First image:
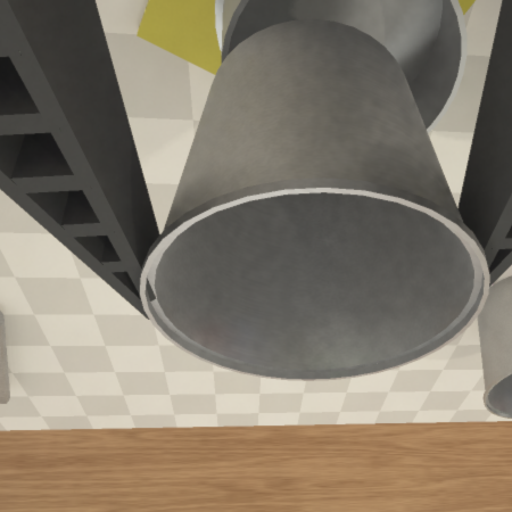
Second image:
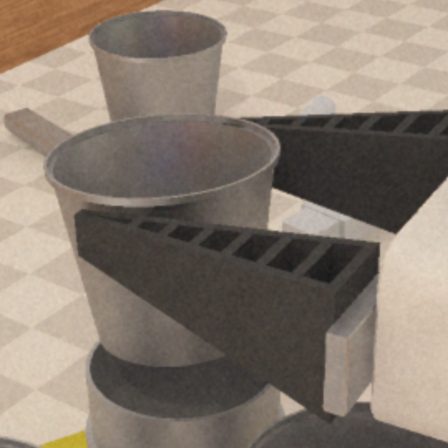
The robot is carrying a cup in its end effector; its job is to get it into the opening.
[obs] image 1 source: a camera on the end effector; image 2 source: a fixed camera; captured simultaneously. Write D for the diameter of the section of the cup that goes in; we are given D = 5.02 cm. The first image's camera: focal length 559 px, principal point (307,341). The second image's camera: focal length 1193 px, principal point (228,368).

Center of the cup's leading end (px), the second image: (178,325)
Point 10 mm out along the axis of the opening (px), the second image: (181,334)
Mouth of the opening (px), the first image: (343,76)
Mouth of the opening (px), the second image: (182,361)
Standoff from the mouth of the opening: 5.7 mm
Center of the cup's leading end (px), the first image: (309,117)
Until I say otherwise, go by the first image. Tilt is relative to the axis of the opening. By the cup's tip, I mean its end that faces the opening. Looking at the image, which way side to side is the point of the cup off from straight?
Right
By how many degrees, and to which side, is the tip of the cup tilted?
3° to the right
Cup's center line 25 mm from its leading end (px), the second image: (171,253)
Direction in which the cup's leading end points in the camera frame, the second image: [0.06, 0.86, 0.51]
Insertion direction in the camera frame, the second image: [0.02, 0.81, 0.58]
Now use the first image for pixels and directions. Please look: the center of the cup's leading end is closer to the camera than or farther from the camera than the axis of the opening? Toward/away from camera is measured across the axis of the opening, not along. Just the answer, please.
Farther
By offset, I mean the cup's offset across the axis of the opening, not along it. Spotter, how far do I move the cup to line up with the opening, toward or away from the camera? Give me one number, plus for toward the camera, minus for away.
+5.5 mm
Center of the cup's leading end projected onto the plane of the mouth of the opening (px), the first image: (307,103)
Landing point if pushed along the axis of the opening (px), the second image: (179,340)
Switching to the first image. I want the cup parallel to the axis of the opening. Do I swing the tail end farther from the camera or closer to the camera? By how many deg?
4° closer
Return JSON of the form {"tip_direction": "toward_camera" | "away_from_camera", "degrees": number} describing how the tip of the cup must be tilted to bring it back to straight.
{"tip_direction": "away_from_camera", "degrees": 4}
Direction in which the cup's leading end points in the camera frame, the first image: [-0.02, -0.88, 0.48]
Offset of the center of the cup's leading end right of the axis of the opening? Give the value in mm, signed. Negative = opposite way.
-9.9
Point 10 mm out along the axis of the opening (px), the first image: (348,100)
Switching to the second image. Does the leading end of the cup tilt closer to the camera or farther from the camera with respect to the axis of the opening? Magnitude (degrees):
5° closer
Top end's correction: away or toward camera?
toward
